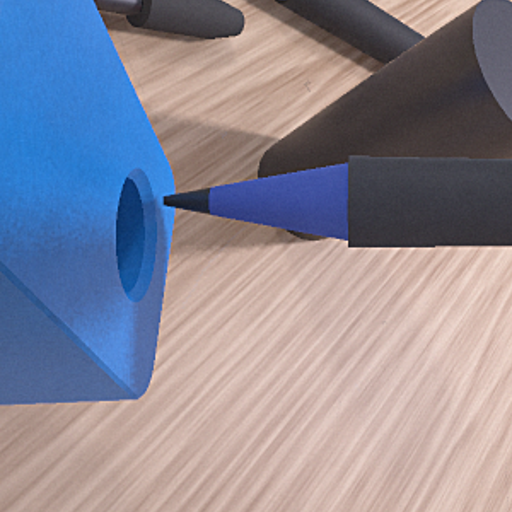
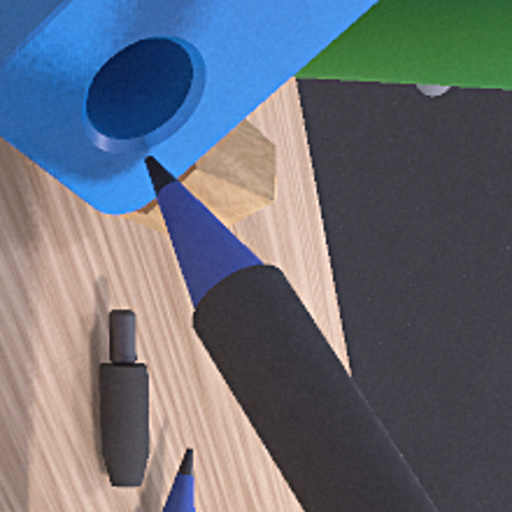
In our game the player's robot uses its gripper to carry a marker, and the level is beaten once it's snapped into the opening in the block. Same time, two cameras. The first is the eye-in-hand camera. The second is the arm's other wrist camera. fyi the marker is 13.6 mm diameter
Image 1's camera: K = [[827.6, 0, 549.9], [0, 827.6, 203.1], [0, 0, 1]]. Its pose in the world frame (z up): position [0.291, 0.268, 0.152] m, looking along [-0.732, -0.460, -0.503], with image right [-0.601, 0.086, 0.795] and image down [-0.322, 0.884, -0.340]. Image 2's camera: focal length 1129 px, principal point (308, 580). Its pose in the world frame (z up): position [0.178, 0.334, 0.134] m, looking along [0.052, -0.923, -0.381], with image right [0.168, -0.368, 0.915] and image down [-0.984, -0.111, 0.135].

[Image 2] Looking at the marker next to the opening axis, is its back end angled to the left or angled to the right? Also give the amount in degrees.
1° left
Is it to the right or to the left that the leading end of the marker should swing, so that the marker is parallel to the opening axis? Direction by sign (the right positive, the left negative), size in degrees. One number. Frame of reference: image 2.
-1
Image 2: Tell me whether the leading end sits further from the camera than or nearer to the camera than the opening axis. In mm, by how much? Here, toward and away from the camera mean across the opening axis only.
8.6 mm further
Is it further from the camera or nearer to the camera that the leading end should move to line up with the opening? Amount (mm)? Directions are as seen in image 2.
8.6 mm nearer
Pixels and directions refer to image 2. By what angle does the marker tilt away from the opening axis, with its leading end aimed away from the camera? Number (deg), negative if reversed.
-1
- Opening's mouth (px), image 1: (137, 235)
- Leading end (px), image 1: (163, 200)
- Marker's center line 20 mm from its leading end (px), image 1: (310, 201)
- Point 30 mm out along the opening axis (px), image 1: (370, 233)
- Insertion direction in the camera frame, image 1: [-0.98, 0.00, -0.18]
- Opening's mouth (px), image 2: (145, 97)
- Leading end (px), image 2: (149, 159)
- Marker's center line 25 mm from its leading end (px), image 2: (236, 299)
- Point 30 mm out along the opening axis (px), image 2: (262, 268)
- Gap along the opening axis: 1.1 mm
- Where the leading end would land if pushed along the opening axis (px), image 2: (145, 153)
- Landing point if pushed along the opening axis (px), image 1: (155, 200)
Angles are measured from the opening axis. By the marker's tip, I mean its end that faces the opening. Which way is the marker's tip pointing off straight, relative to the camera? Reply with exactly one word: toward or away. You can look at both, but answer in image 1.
toward
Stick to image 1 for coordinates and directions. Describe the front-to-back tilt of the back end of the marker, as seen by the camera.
Leaning away from the camera
